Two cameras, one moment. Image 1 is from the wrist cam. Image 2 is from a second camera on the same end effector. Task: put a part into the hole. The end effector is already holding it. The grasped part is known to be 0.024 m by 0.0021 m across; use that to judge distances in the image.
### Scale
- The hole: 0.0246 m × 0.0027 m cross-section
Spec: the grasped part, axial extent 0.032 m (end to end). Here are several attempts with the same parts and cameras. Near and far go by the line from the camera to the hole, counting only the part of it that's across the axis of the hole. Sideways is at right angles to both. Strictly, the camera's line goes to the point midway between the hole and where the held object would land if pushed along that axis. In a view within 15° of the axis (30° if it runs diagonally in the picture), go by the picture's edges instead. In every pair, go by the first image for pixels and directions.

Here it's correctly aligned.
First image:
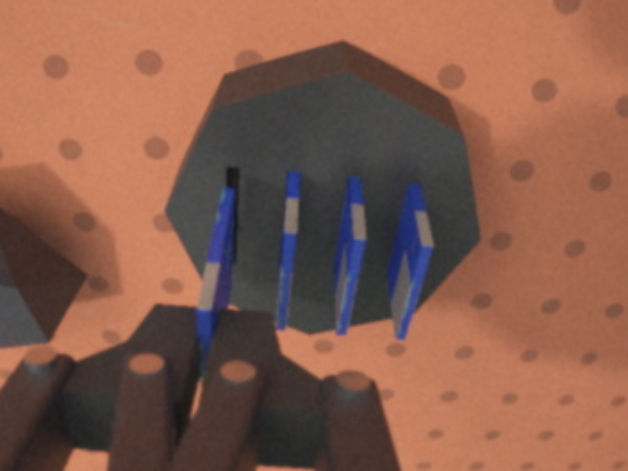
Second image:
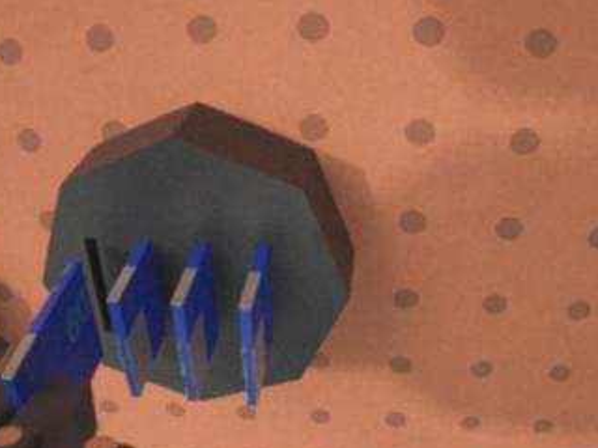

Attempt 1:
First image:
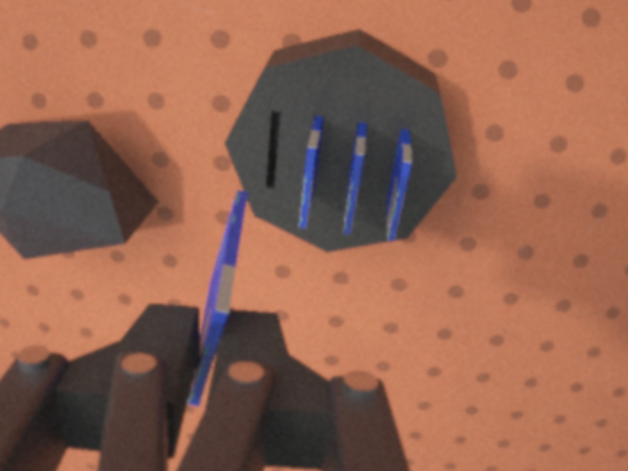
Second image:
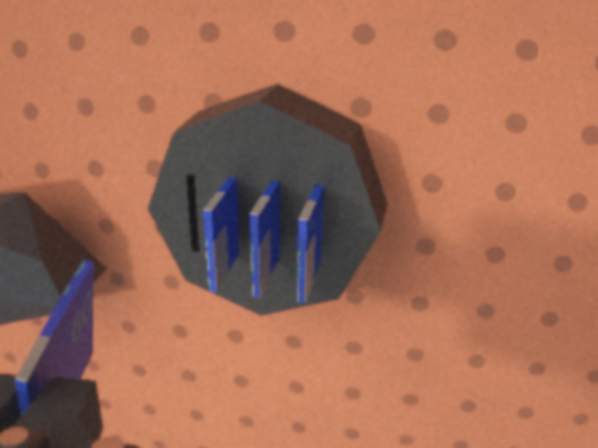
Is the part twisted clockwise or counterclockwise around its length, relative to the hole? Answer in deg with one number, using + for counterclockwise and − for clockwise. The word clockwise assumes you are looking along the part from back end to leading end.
-12.5
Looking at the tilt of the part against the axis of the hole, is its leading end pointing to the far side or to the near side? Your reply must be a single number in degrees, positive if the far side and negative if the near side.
-1.4

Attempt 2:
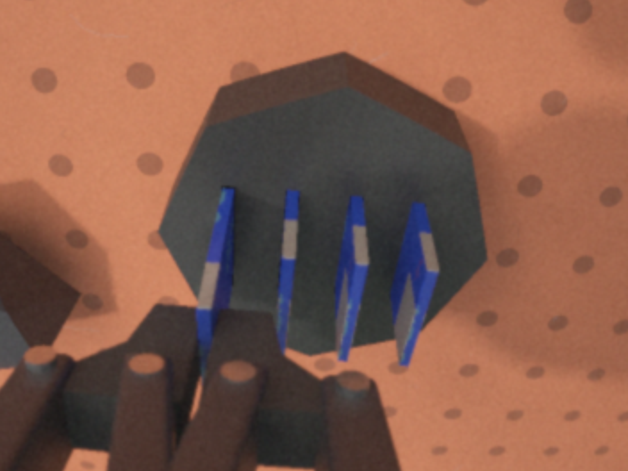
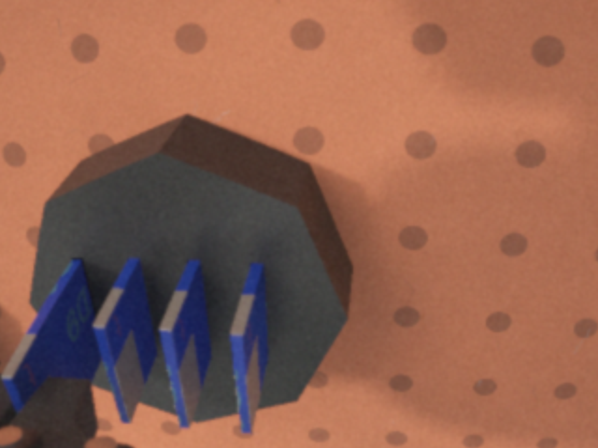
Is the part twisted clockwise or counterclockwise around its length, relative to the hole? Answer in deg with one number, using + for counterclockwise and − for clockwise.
0.0
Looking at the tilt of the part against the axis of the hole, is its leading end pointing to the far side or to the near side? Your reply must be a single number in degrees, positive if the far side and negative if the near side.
0.2

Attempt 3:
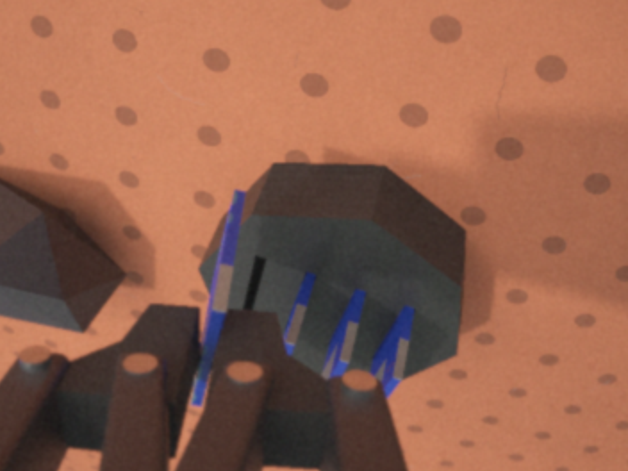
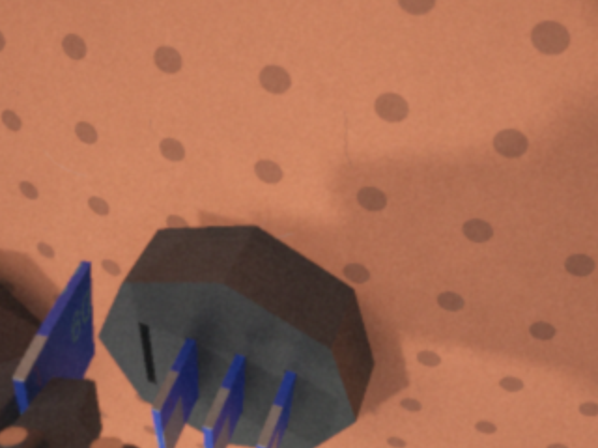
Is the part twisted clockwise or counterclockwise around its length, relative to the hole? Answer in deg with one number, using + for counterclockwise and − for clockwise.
-1.6
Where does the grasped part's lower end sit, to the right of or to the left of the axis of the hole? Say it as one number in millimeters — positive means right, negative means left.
-9.0
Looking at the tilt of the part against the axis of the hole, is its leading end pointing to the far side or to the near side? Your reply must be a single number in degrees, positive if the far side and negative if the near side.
12.5

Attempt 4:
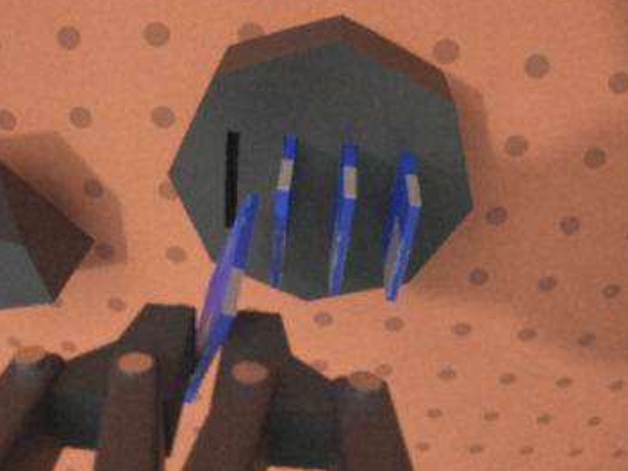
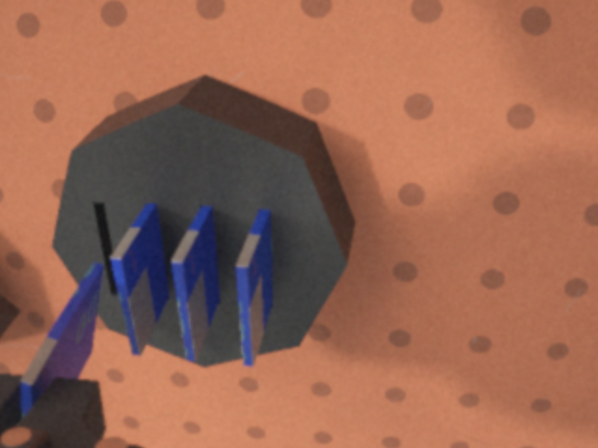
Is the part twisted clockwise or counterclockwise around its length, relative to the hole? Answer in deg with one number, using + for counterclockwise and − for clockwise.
-18.2
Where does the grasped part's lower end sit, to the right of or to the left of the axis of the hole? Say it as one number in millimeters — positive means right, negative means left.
3.2
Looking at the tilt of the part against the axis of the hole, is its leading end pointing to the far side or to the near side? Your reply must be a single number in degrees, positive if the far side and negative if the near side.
0.0

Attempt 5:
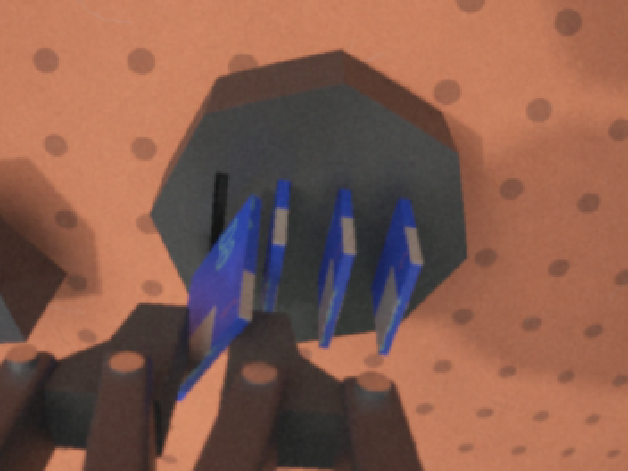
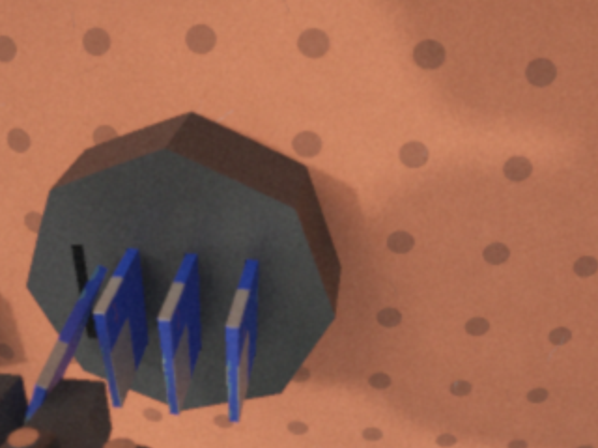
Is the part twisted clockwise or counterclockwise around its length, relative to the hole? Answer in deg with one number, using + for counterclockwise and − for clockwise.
-25.1
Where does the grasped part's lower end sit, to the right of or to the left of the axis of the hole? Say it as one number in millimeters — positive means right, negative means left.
2.0
